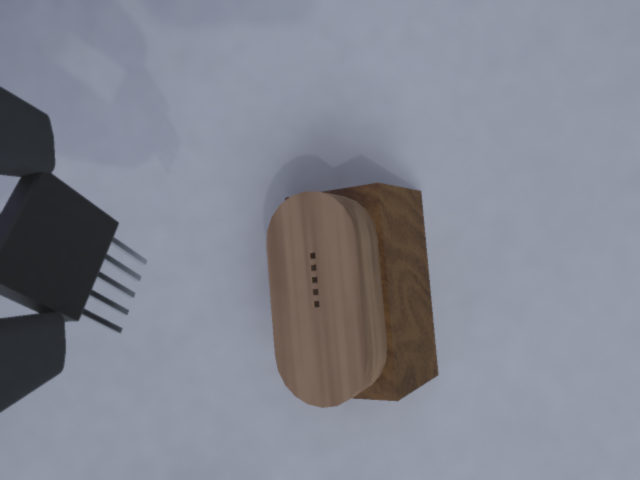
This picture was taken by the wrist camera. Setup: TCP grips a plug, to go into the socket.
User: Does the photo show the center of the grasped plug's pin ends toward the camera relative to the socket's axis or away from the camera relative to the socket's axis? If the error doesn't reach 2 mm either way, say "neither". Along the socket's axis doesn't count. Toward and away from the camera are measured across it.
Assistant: Away

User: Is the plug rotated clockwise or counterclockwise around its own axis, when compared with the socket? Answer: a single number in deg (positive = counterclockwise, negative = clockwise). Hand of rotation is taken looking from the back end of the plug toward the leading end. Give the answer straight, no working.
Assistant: 0

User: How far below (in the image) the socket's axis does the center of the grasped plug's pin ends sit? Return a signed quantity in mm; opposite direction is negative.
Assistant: -1
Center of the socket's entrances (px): [314, 279]
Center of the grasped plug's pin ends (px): [132, 295]
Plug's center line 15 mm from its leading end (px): [40, 240]
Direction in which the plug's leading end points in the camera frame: [0.42, 0.50, 0.76]
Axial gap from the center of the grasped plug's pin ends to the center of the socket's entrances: 43 mm
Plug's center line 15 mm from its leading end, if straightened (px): [23, 308]
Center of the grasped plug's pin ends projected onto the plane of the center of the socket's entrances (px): [296, 276]
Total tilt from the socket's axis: 30°
